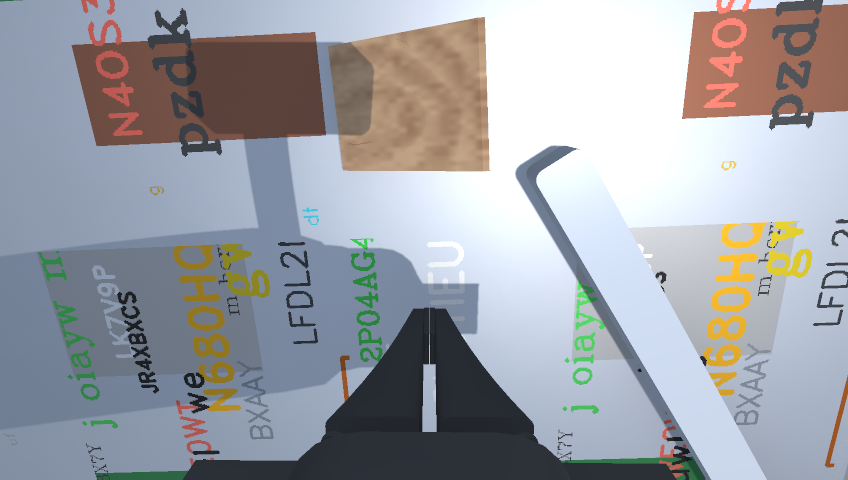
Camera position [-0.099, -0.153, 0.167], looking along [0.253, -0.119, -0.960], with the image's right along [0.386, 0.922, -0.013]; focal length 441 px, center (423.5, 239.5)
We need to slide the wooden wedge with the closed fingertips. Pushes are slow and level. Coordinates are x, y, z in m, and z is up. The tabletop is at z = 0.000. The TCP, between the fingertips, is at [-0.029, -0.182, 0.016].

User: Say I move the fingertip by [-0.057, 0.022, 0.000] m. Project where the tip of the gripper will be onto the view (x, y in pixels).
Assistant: [424, 157]

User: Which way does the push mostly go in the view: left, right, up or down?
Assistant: up

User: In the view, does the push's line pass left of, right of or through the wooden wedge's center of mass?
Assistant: Through it

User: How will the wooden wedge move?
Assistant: It slides along with almost no turn.
